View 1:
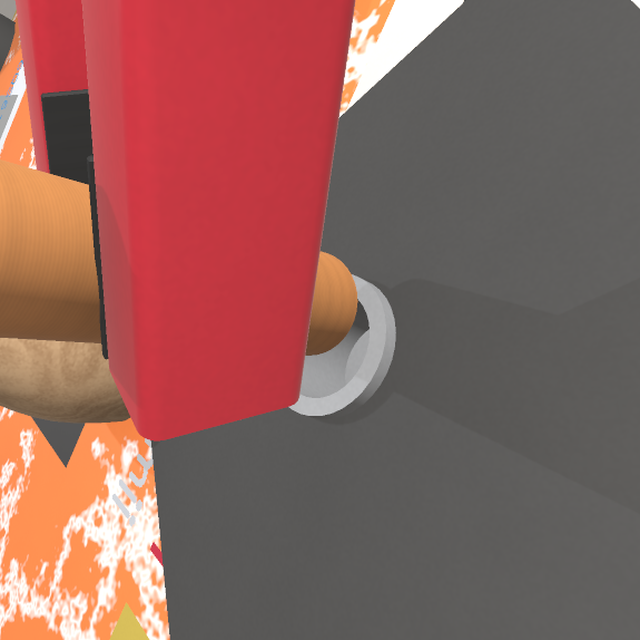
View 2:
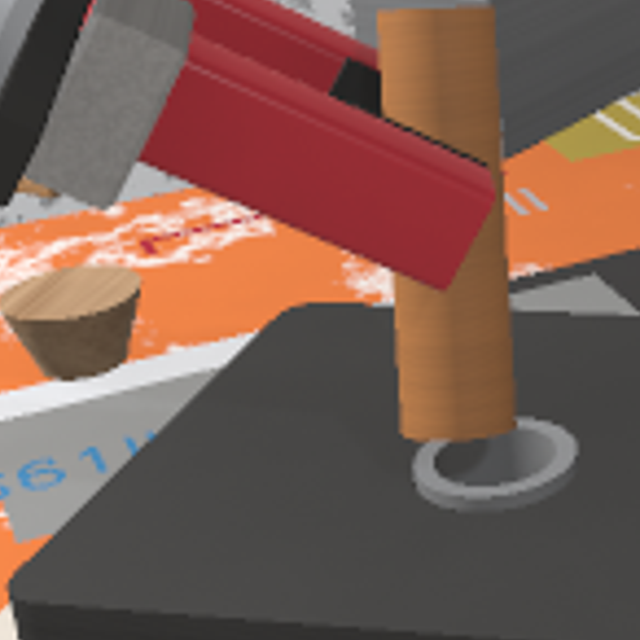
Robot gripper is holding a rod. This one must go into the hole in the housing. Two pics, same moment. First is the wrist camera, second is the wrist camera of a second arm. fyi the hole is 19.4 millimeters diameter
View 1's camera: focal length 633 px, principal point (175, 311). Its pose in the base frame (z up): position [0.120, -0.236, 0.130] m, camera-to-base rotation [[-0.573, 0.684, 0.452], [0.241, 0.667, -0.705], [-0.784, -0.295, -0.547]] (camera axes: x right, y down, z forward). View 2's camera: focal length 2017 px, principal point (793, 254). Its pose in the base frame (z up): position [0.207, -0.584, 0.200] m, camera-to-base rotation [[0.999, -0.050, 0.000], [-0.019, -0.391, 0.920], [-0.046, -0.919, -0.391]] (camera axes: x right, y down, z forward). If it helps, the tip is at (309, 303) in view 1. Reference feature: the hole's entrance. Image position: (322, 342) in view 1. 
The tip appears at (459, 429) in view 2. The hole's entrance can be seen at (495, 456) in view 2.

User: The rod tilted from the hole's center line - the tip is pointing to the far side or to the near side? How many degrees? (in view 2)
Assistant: Near side, 16°
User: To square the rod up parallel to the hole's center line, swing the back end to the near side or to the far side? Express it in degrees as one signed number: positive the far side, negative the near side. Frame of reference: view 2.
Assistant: -16
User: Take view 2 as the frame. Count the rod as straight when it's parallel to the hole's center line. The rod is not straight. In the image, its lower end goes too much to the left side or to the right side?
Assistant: left
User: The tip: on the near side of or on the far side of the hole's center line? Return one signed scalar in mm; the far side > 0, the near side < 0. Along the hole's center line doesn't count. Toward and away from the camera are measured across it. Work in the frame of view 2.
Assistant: -1.8
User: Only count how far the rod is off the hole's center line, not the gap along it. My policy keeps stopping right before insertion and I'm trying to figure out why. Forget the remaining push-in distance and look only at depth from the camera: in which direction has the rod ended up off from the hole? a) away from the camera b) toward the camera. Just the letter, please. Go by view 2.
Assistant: b
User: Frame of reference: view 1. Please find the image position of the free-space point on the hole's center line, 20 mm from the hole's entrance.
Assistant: (238, 308)
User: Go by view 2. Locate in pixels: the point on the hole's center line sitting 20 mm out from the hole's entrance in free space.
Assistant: (481, 341)
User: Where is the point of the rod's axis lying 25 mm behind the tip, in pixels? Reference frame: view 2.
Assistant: (450, 269)
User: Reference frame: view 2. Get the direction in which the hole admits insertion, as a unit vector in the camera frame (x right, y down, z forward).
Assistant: [0.05, 0.92, 0.39]
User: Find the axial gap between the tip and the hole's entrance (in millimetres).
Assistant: 6.4 mm
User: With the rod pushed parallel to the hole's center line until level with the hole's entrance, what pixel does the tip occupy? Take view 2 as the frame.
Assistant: (463, 465)
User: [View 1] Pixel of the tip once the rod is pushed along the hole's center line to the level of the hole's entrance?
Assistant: (334, 314)
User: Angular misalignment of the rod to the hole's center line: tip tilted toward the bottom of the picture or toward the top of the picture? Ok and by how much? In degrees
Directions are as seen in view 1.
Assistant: Up, 8°
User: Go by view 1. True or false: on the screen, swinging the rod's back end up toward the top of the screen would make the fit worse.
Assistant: False
